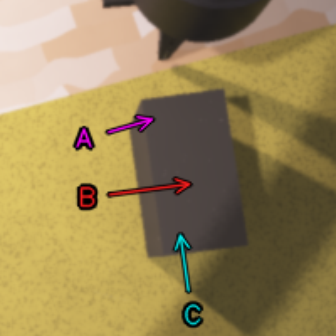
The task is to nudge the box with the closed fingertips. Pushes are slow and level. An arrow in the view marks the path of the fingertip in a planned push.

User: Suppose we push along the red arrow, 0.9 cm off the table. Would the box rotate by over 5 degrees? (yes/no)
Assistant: no
